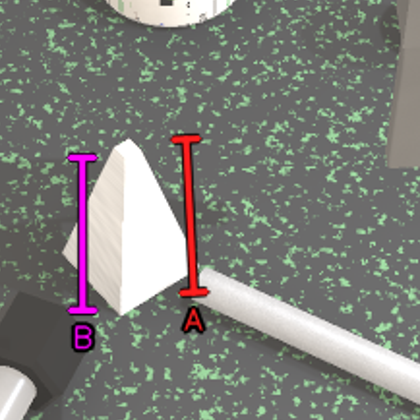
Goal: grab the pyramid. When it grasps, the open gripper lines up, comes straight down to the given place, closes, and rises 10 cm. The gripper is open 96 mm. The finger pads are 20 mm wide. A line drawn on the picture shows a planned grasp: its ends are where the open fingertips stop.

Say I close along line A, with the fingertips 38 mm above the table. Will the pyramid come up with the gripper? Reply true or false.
false
